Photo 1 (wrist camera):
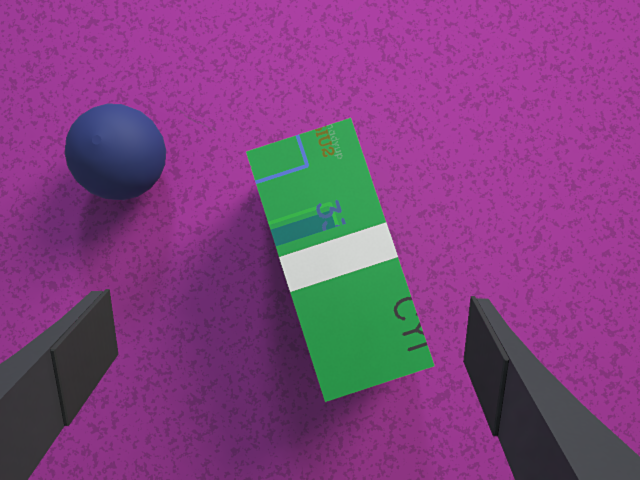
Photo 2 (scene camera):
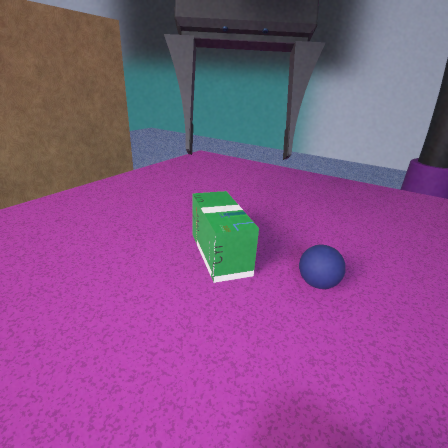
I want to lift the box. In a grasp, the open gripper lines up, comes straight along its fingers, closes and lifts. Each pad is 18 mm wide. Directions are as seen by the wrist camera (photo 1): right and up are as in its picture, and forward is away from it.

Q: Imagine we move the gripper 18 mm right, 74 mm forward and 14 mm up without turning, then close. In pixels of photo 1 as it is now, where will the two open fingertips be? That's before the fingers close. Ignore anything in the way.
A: [234, 254] and [460, 258]

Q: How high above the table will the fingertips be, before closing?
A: 20 mm

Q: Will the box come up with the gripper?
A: Yes

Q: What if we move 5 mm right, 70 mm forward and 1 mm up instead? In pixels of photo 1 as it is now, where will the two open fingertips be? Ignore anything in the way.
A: [198, 290] and [429, 295]

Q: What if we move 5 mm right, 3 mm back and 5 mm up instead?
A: [130, 302] and [491, 309]

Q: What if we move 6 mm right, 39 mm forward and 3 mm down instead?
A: [179, 313] and [451, 318]
